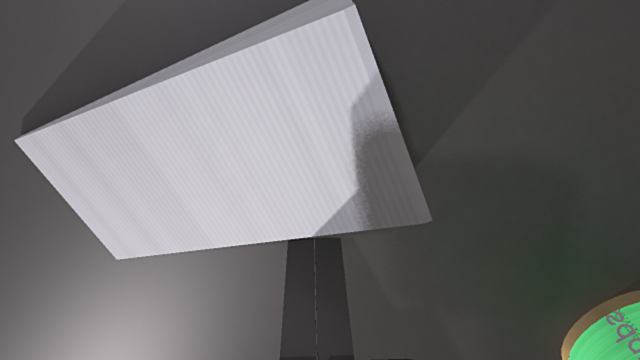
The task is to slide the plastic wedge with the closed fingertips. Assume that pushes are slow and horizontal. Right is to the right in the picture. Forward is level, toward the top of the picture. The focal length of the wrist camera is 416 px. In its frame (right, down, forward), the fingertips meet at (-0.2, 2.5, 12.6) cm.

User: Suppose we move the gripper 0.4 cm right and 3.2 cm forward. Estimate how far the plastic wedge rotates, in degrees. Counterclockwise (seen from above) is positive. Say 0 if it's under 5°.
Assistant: 20
